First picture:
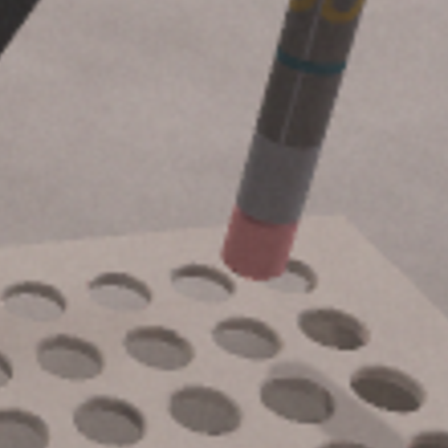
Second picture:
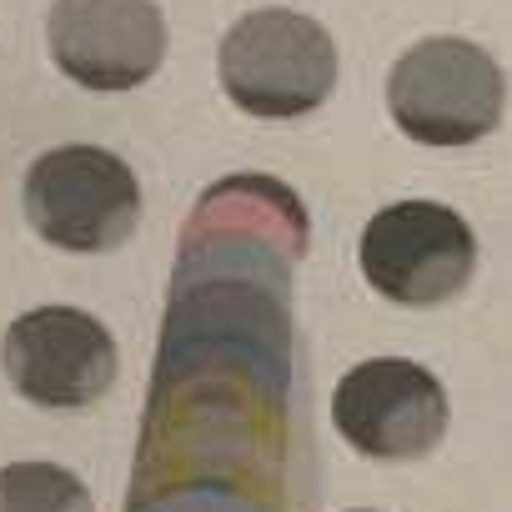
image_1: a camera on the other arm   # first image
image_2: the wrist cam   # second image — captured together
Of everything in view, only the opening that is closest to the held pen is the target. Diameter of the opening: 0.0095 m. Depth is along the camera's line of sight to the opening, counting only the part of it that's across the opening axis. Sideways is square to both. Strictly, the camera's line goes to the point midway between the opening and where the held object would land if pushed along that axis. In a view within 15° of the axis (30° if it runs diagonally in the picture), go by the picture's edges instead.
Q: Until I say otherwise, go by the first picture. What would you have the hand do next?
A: Tilt the held pen's back end 3° toward the camera, pivoting on its leading end. Shift the held pen 1.8 mm right and 1.7 mm toward the camera. Then push it straight in.
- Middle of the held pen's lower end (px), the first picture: x=251, y=267
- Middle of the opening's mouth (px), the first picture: x=247, y=337
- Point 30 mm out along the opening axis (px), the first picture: x=293, y=160
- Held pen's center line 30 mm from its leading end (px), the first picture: x=305, y=78
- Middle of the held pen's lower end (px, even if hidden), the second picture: x=236, y=243
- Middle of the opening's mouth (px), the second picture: x=248, y=230
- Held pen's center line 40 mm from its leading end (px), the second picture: x=212, y=444
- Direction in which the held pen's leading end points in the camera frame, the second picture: [-0.09, -0.20, 0.98]
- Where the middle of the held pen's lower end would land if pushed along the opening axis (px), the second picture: x=248, y=201
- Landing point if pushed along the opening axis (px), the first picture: x=235, y=327
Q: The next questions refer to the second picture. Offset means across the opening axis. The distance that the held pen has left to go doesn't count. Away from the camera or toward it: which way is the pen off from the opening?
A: toward
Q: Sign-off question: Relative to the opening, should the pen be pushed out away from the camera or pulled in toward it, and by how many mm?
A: Out away from the camera, 2.4 mm
